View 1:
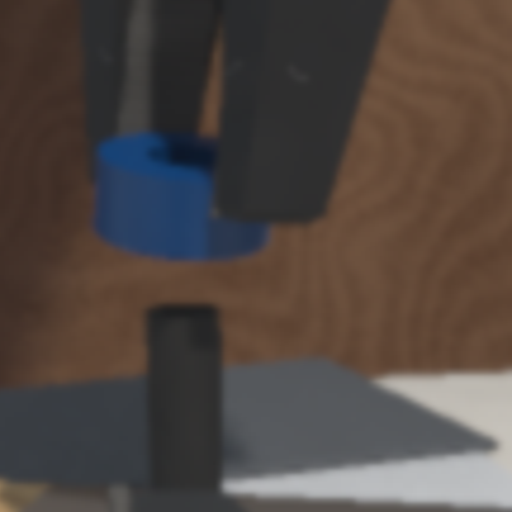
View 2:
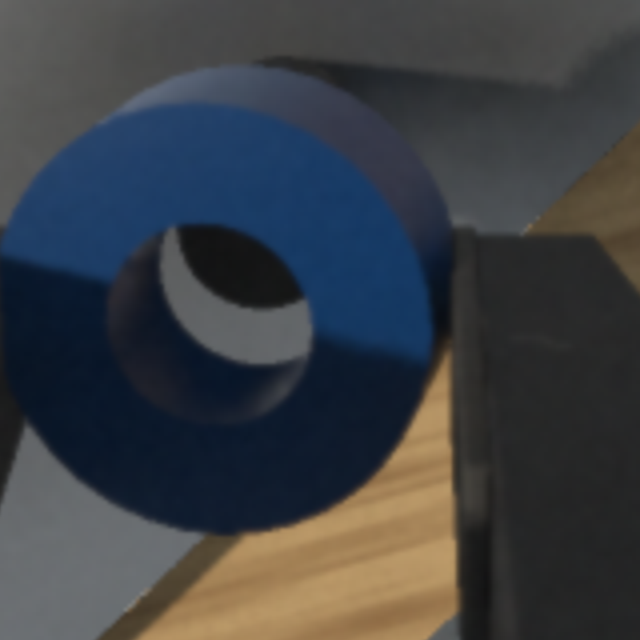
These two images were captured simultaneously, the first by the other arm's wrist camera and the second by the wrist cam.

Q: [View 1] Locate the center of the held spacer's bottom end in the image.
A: (181, 234)
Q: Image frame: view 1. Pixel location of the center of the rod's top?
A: (183, 309)
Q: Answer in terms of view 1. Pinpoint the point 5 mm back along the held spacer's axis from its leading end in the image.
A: (184, 192)
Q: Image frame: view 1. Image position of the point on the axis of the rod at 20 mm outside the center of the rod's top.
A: (180, 136)
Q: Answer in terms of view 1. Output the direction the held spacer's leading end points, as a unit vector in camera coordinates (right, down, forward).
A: [-0.05, 0.88, 0.47]
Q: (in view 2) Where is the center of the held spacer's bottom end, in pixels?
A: (255, 271)
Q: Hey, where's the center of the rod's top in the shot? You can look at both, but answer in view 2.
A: (261, 228)
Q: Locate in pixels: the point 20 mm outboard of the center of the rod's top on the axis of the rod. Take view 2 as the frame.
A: (237, 336)
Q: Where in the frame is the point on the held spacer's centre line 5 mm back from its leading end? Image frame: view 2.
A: (230, 299)
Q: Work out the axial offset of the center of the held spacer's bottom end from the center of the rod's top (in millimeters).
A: 8.8 mm
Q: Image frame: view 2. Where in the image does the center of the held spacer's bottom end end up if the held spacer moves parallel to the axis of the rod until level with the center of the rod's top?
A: (264, 227)
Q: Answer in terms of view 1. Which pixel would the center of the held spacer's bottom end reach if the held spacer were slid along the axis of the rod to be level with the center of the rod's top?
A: (182, 309)
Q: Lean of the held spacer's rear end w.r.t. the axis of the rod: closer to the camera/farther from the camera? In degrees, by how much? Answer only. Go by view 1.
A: closer, 8.4°
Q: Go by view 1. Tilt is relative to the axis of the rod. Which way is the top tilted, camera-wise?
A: Toward the camera.
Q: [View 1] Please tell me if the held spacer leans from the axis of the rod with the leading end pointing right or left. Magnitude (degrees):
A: left, 5.8°
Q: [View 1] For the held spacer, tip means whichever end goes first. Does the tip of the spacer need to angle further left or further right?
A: Further right
